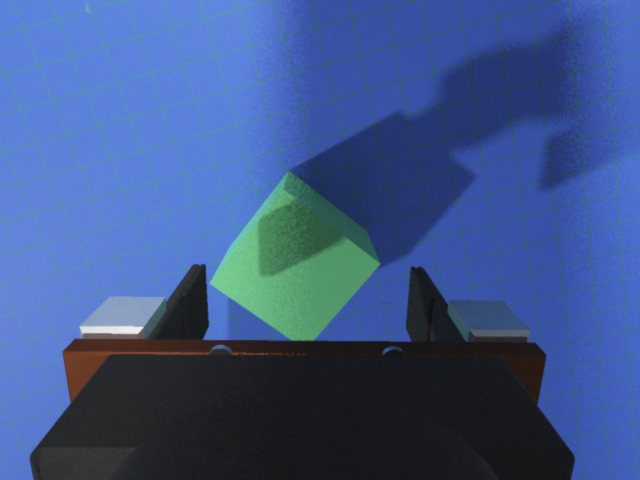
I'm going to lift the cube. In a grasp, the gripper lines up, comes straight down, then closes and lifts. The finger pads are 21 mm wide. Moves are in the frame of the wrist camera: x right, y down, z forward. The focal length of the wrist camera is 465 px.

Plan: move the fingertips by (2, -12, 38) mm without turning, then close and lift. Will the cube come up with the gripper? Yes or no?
No

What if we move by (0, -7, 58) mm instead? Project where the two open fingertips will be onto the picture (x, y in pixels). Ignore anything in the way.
(239, 262) and (382, 264)

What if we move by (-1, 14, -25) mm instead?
(179, 360) and (421, 362)

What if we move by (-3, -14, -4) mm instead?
(196, 250) and (402, 253)

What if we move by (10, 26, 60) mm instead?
(263, 338) and (405, 339)

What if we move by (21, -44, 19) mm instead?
(280, 165) and (457, 168)

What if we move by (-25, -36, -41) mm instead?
(53, 159) and (332, 164)

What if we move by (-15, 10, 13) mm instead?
(172, 319) and (356, 320)

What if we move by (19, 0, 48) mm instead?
(280, 281) and (430, 283)
